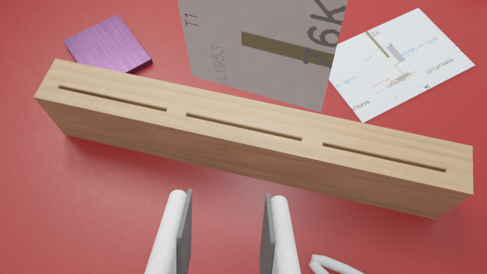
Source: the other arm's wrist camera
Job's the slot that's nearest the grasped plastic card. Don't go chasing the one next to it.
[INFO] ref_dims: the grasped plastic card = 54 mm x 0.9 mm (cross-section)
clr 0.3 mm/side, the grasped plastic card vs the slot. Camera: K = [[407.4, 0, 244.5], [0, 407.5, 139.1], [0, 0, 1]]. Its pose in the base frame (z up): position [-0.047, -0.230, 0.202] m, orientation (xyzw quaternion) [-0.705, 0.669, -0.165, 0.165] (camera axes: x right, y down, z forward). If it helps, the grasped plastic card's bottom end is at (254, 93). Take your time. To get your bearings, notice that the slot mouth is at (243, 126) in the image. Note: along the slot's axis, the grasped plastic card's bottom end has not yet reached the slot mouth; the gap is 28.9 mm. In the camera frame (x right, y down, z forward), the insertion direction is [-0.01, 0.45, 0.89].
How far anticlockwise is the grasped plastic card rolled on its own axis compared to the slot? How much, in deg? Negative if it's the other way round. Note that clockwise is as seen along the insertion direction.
-6.9
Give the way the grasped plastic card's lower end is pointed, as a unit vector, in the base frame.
[-0.08, -0.03, -1.00]
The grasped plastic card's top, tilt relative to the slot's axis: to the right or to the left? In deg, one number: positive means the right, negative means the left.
-1.9
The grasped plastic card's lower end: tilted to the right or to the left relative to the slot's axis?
Right
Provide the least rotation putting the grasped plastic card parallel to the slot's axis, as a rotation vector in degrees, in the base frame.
[2, -5, 0]
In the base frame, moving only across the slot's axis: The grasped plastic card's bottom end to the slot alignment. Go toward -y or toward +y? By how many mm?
+y, 4.3 mm
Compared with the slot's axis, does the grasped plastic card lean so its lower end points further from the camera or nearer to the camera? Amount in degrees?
Nearer, 4.7°
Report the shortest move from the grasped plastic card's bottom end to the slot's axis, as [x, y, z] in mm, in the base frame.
[0.4, 4.3, 0.0]
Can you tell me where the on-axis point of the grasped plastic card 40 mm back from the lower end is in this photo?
(254, 13)
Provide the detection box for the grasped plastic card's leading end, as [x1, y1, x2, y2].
[195, 75, 317, 111]
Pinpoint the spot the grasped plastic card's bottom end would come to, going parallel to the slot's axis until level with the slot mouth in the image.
(252, 127)
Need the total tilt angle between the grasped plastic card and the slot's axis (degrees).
5.1°
